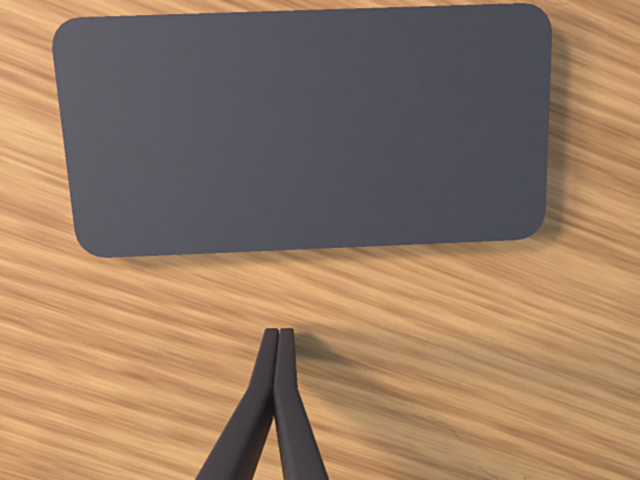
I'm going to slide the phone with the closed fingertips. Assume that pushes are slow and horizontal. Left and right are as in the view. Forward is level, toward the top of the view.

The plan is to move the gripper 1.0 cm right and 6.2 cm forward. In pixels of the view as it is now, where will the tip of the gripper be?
[307, 163]

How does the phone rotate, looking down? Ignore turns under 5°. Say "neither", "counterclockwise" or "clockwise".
neither

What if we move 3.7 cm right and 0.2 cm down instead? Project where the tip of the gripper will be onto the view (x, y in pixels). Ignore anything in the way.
[385, 341]

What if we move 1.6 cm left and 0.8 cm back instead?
[233, 366]

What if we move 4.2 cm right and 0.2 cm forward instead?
[400, 339]

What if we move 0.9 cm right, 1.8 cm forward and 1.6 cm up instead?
[304, 308]

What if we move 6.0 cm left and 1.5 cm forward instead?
[100, 305]
